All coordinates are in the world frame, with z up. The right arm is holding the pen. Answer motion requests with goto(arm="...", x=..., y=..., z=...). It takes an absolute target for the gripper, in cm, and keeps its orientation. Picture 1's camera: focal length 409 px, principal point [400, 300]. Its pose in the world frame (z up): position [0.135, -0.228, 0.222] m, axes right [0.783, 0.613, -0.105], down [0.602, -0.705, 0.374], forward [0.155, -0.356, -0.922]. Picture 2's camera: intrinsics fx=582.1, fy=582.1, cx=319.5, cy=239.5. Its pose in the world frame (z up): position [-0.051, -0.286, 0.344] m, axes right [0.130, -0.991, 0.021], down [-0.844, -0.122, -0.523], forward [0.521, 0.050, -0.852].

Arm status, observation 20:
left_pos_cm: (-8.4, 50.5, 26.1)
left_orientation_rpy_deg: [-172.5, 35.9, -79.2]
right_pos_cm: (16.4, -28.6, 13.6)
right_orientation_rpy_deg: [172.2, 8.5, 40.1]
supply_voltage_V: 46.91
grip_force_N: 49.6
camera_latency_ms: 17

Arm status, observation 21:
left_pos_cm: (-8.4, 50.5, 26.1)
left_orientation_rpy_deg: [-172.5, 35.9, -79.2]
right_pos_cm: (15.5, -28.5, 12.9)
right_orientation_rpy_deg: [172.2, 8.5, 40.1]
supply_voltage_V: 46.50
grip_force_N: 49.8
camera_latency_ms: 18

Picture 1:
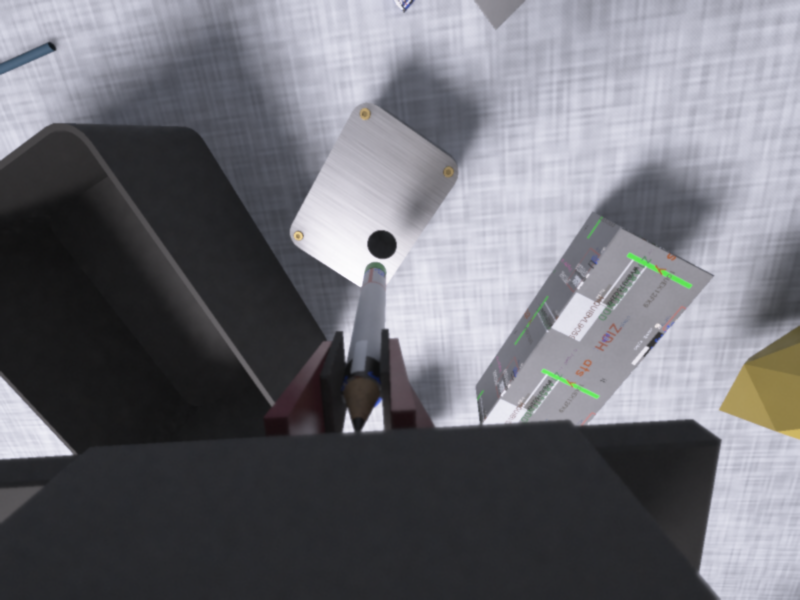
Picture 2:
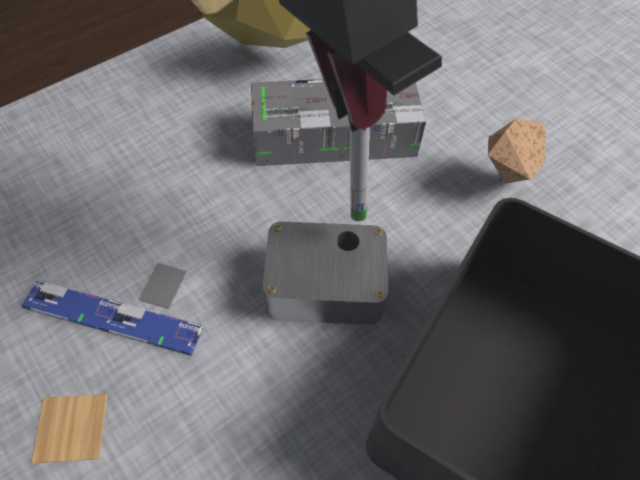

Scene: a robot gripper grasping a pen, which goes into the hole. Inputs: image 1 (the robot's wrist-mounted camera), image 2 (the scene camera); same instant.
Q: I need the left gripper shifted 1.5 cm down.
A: goto(arm="left", x=-8.4, y=50.5, z=24.6)

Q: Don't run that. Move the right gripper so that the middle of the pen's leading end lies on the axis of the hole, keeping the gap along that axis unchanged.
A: goto(arm="right", x=15.1, y=-28.0, z=12.9)
